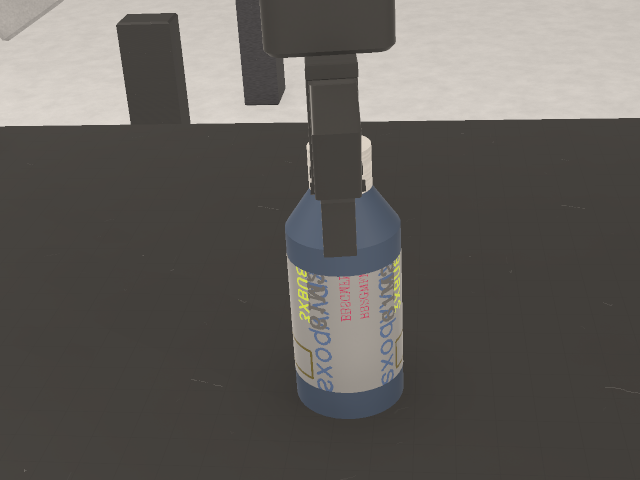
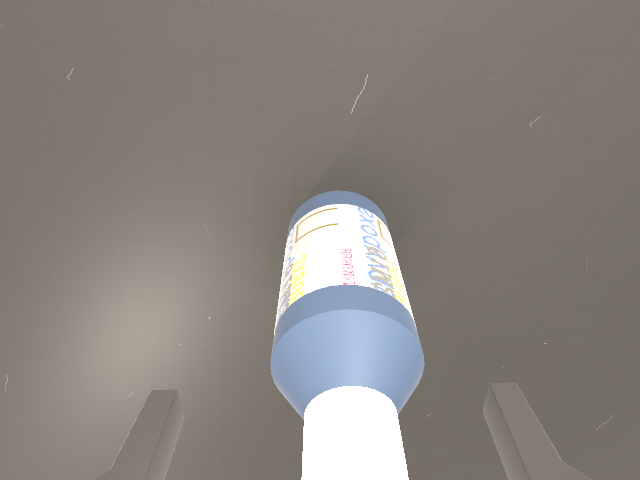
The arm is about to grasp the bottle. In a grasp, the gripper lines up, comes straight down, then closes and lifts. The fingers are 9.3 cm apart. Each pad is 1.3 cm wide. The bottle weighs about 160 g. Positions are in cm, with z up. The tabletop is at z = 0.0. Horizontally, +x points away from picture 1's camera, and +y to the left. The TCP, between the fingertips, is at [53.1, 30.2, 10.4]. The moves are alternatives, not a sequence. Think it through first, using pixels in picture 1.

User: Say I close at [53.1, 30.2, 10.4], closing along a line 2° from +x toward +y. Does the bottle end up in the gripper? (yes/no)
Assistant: Open fingertips: [330, 157] and [339, 247]
Their height above the table: 10.4 cm
Way in: clear.
The fingers overlap it by 2.3 cm from their tips.
Width at the pads: 3.0 cm
Once gripped, the pads press on it about 20° from head-on.
Weight: about 160 g
Center of mass: [345, 291], 0.3 cm horizontally from the middle of where it's gripped
The pads can hold that.
Answer: yes

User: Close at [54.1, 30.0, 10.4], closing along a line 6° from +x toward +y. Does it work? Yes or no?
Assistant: Open fingertips: [327, 150] and [353, 235]
Their height above the table: 10.4 cm
Way in: clear.
The fingers overlap it by 2.3 cm from their tips.
Width at the pads: 3.0 cm
Once gripped, the pads press on it about 20° from head-on.
Weight: about 160 g
Center of mass: [345, 291], 0.0 cm horizontally from the middle of where it's gripped
The pads can hold that.
Answer: Yes
